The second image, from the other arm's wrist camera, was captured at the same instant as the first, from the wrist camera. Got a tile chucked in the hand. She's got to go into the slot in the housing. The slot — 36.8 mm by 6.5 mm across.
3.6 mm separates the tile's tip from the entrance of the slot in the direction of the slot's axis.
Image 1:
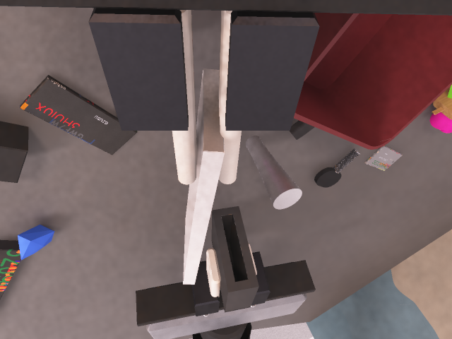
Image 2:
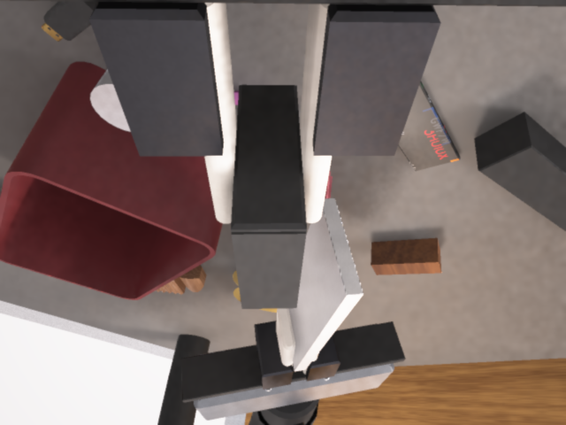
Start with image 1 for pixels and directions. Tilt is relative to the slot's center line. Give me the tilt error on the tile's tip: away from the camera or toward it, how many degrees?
Toward the camera, 3°
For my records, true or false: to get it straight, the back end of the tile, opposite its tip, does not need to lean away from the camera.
True
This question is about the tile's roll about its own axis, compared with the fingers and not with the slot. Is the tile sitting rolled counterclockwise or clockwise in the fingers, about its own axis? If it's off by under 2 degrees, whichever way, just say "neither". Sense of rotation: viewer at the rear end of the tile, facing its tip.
neither
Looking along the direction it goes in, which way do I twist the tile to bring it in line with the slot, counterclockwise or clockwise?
Twist it 9° counterclockwise.
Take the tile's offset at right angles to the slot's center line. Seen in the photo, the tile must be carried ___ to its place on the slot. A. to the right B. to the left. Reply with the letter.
A
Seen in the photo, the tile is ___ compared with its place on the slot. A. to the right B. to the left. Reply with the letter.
B
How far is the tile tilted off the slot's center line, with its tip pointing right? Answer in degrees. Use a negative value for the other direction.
-6
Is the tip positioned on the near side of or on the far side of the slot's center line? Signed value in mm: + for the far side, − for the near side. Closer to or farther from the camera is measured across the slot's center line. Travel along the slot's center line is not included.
-4
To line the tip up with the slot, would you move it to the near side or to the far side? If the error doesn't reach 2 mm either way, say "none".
far side
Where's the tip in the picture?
(189, 249)
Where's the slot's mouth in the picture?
(233, 245)
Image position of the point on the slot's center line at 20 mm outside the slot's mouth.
(236, 228)
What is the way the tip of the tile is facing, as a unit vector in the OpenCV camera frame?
[-0.15, 0.62, 0.77]
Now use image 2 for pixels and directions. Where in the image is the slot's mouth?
(269, 239)
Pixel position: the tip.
(340, 243)
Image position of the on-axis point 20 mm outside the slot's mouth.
(269, 269)
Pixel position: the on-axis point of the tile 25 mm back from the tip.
(323, 276)
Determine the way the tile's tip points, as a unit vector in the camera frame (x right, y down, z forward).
[0.14, -0.55, -0.82]
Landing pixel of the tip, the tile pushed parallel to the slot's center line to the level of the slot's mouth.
(341, 237)
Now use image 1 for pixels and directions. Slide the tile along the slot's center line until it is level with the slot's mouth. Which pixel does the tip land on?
(190, 252)
